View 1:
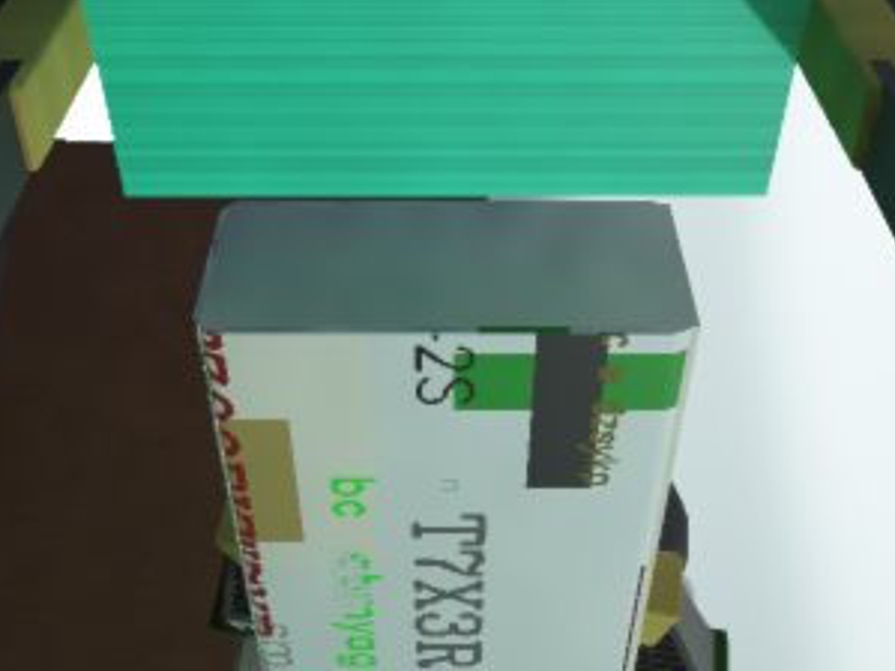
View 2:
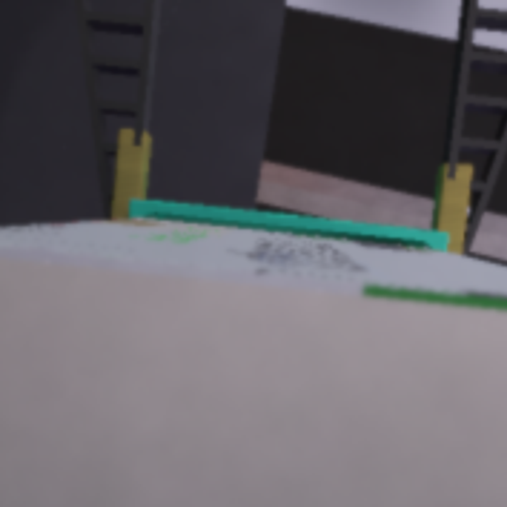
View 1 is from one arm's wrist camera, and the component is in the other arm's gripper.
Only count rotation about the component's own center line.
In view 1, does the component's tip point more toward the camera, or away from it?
Toward
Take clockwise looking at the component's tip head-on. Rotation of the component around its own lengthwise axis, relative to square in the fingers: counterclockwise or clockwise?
Counterclockwise
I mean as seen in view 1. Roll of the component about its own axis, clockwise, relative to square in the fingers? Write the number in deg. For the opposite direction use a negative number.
-8.6
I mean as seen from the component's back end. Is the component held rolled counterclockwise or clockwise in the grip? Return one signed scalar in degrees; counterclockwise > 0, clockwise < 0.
-8.6
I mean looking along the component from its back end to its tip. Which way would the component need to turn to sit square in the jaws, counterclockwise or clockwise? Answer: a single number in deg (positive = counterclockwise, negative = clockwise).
8.6
